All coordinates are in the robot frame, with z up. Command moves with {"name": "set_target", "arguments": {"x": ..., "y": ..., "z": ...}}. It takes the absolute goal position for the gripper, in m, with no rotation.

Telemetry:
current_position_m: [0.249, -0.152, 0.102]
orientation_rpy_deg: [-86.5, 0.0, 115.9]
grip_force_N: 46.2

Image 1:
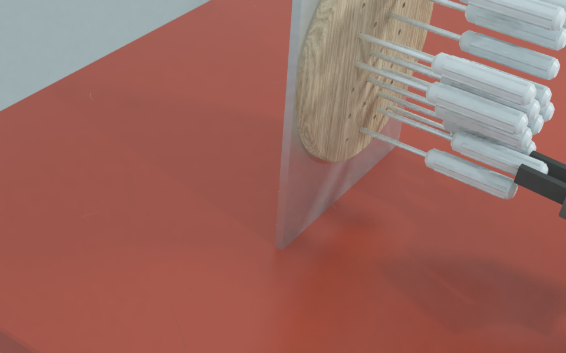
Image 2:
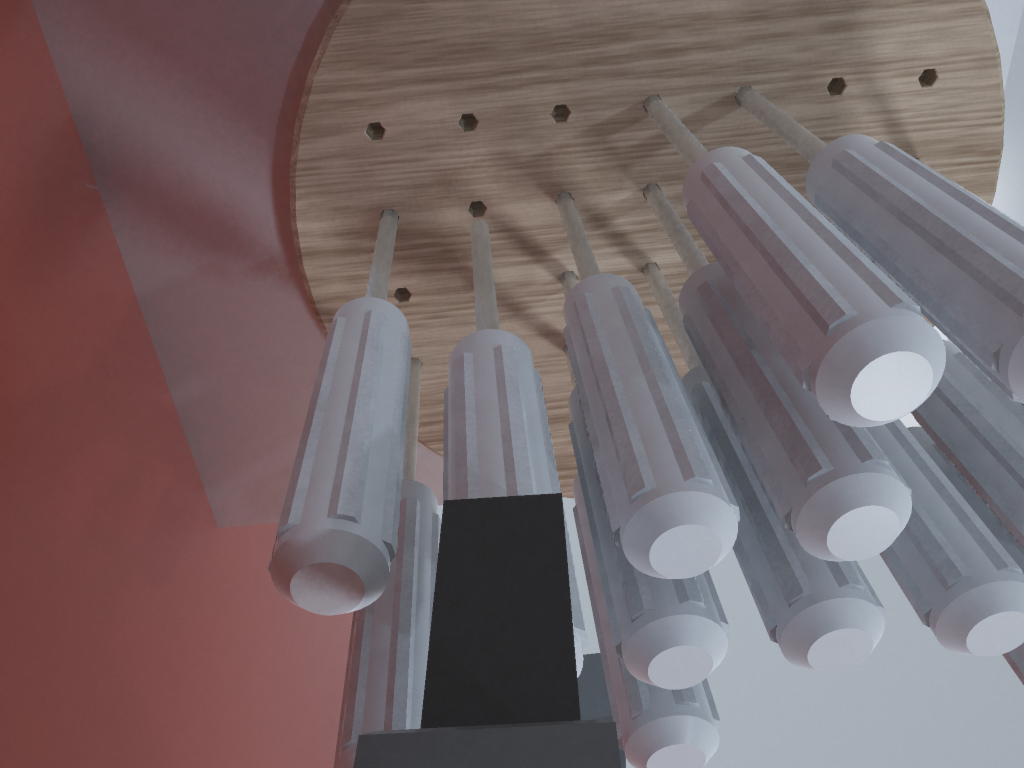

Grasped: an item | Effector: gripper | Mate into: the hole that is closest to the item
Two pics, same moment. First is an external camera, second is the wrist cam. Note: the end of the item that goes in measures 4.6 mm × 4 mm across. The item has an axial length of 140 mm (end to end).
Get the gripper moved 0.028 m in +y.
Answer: {"name": "set_target", "arguments": {"x": 0.249, "y": -0.124, "z": 0.102}}
